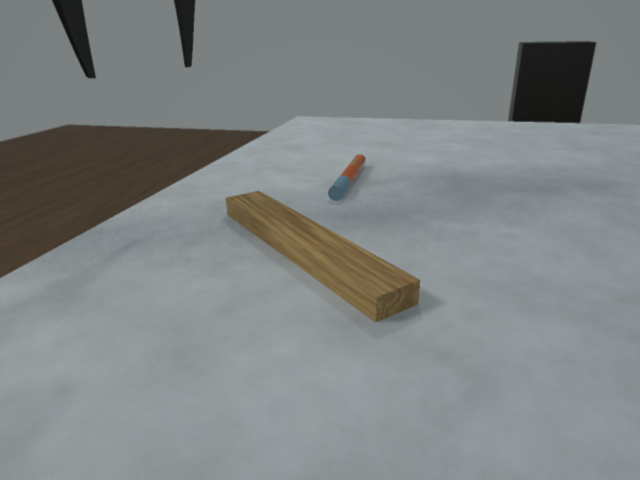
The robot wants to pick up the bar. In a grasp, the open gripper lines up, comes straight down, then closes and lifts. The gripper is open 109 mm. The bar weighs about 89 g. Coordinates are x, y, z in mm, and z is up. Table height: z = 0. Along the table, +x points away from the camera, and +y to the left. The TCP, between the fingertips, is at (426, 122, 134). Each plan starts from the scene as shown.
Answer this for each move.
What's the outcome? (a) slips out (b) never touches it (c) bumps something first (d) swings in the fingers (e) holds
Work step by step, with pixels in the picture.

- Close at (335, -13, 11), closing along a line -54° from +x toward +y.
Open fingertips: (239, 255) and (351, 221)
Their height above the table: 11 mm
Way in: clear.
The fingers overlap it by 7 mm from their tips.
Width at the pads: 35 mm
Once gripped, the pads press on it head-on.
Weight: about 89 g
Center of mass: (303, 240), 4 mm horizontally from the middle of where it's gripped
The pads can hold that.
Answer: e

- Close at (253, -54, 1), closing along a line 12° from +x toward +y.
Open fingertips: (338, 262) and (383, 348)
Their height above the table: 1 mm
Way in: a finger hits the bar at (340, 242).
Answer: c

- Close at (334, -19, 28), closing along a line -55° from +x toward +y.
Open fingertips: (244, 235) and (359, 203)
Their height above the table: 28 mm
Way in: clear.
Between the pads: nothing. They close 9 mm short of it.
Answer: b

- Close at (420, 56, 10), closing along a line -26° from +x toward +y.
Open fingertips: (196, 223) and (261, 188)
Their height above the table: 10 mm
Way in: clear.
The fingers overlap it by 8 mm from their tips.
They meet a corner or a slope.
That's too steep for friction to hold.
Answer: a

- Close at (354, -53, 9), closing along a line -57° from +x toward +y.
Open fingertips: (292, 244) and (395, 215)
Their height above the table: 9 mm
Way in: a finger hits the bar at (289, 233).
Answer: c

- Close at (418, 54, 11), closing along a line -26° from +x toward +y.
Open fingertips: (198, 223) and (264, 188)
Their height above the table: 11 mm
Way in: clear.
The fingers overlap it by 7 mm from their tips.
They meet a corner or a slope.
That's too steep for friction to hold.
Answer: a
